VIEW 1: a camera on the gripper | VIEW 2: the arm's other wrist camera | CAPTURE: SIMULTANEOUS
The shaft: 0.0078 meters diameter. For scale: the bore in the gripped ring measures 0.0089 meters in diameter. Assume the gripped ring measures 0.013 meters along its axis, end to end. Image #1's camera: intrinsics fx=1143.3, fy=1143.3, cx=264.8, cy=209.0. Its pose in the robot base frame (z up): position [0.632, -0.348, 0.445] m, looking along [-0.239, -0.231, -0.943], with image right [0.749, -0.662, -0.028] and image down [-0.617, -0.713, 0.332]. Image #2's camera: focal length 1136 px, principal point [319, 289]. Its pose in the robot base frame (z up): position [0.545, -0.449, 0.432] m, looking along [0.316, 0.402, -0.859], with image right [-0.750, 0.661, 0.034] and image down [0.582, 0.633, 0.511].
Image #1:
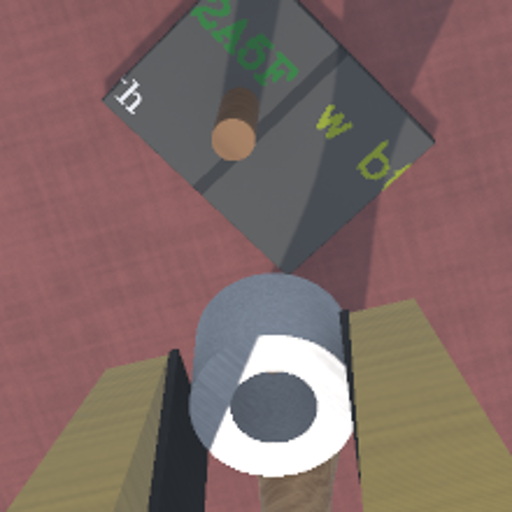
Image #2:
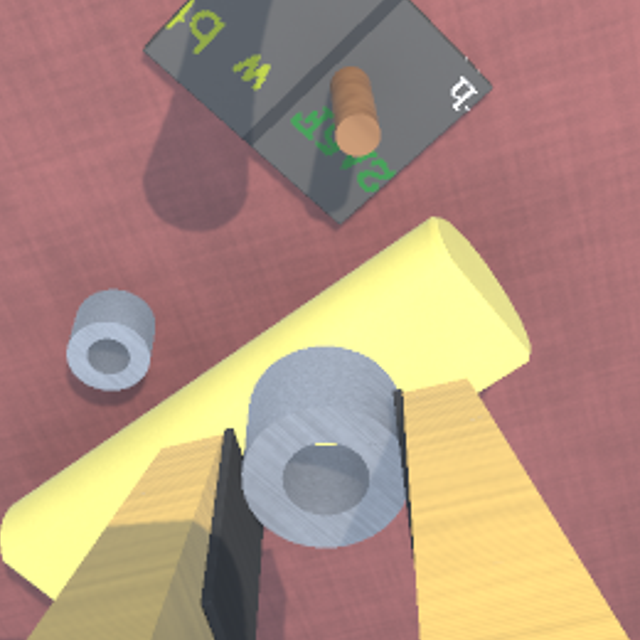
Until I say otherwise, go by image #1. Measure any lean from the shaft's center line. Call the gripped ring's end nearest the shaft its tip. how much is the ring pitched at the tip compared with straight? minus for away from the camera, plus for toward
+5°
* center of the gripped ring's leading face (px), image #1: [272, 339]
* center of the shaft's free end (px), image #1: [233, 140]
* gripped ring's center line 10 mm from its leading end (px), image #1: [273, 390]
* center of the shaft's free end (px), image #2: [358, 135]
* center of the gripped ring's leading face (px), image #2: [325, 412]
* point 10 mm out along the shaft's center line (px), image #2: [362, 159]
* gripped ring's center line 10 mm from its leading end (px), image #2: [325, 462]
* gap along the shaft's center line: 79.6 mm
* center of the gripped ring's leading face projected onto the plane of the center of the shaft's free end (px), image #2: [307, 133]
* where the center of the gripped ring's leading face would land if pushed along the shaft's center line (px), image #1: [282, 142]

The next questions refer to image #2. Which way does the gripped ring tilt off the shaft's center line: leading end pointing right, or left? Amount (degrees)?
1 deg right
